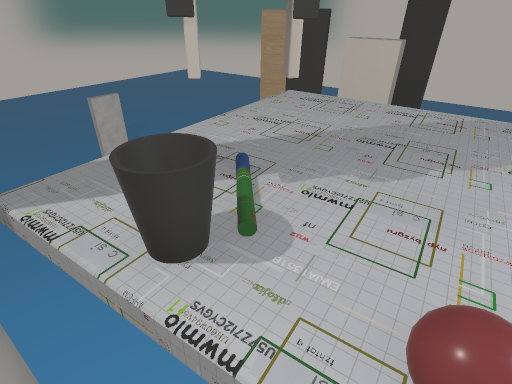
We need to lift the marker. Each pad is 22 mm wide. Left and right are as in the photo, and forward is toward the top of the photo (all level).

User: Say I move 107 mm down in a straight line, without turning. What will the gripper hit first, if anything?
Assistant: Nothing
